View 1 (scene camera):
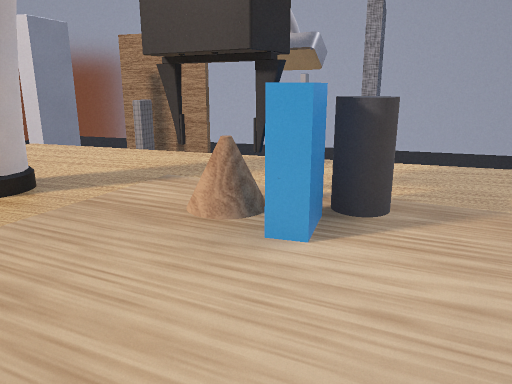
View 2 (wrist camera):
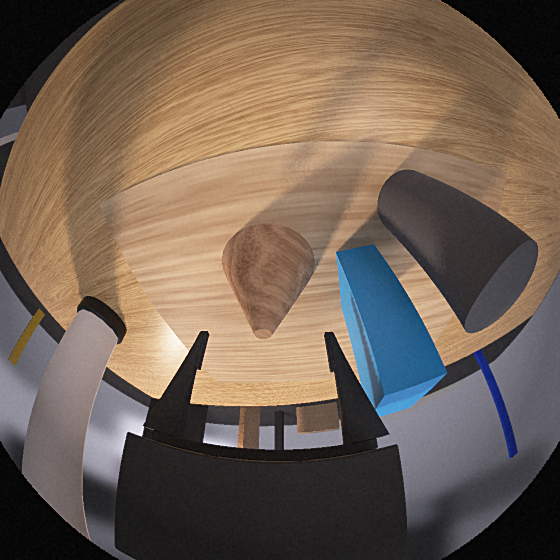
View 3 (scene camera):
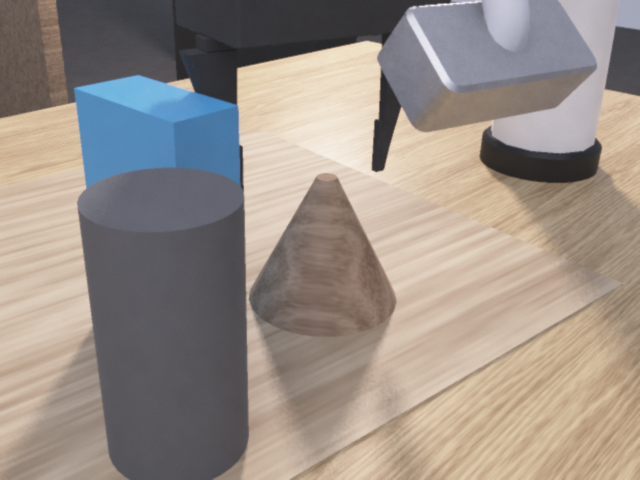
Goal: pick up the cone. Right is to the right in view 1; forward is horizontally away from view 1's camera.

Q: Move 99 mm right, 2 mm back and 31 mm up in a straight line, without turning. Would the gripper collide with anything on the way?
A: Yes.
